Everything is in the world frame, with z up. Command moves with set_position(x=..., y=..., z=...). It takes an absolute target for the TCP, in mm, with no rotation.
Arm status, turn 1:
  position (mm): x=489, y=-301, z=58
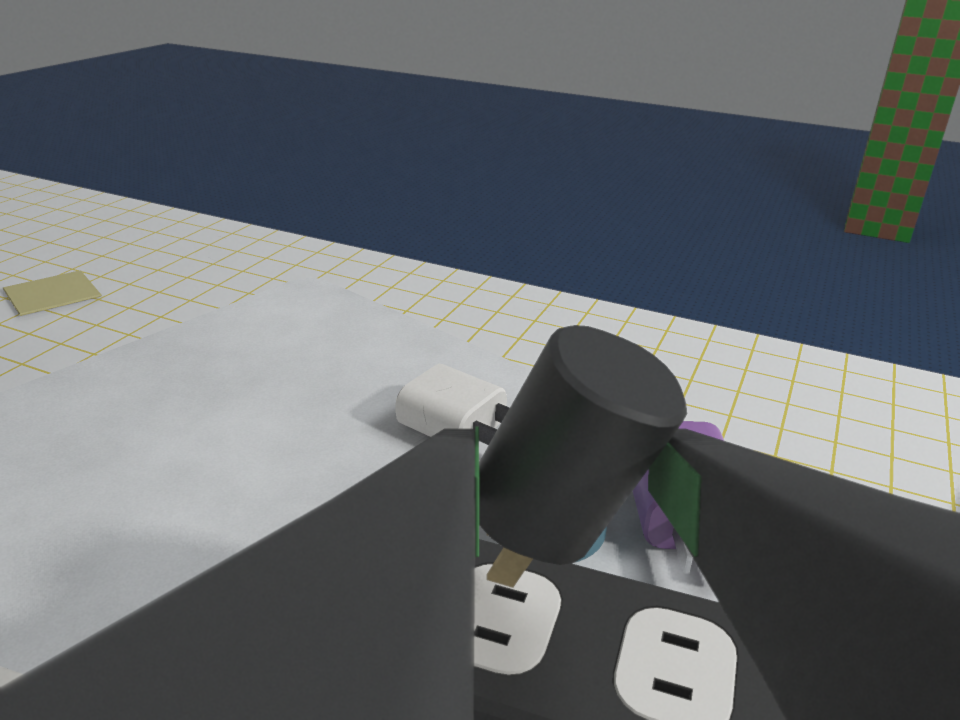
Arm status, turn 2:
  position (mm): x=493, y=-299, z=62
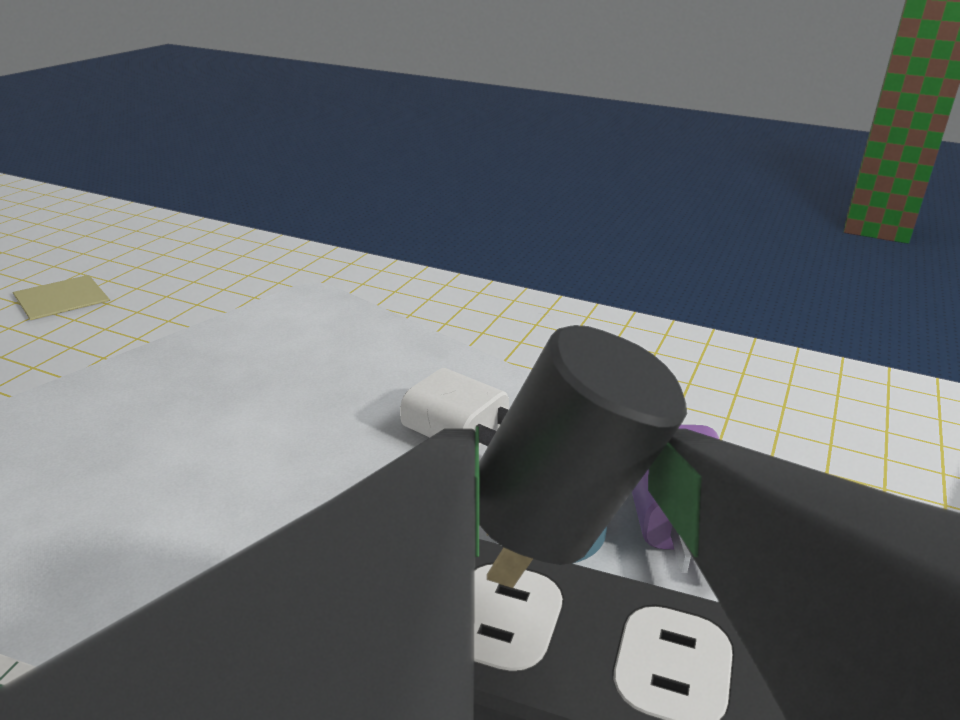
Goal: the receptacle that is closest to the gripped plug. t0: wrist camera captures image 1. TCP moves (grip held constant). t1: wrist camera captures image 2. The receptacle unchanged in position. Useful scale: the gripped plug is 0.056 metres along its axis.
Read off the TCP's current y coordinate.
-299
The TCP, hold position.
set_position(x=493, y=-299, z=62)
